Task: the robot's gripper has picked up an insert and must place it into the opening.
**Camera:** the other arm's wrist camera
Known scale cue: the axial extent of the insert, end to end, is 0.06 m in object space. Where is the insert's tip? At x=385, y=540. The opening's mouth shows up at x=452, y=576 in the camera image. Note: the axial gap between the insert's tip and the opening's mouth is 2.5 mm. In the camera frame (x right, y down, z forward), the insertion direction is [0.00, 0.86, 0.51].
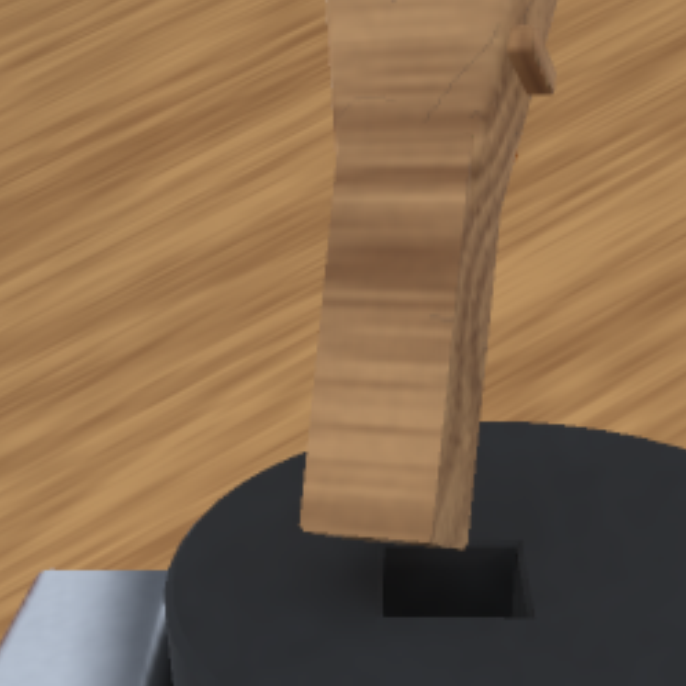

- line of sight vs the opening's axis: 58.8°
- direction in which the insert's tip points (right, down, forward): [-0.10, 0.99, 0.00]
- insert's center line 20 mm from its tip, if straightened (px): x=384, y=52
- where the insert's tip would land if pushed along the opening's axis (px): x=386, y=589
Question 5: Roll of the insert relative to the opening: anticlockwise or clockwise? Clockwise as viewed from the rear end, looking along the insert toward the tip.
clockwise
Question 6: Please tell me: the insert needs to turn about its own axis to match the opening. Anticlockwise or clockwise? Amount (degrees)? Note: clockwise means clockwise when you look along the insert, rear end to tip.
anticlockwise, 19.5°
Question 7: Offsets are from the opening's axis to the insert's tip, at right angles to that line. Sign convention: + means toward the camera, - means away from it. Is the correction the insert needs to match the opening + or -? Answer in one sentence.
The correction is -.
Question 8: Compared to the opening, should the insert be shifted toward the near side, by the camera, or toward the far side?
Toward the far side, 1.3 mm.
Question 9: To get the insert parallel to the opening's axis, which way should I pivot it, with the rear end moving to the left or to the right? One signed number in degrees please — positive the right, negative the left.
-4.9
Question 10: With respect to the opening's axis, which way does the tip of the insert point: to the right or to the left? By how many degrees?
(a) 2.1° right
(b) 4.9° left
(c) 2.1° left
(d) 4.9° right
b
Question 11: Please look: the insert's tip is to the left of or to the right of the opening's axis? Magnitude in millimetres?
left, 3.0 mm
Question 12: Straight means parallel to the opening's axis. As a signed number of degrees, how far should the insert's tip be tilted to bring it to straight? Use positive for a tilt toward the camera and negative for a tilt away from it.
-31.2°
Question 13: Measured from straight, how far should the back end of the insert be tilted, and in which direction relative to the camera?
31.2°, toward the camera
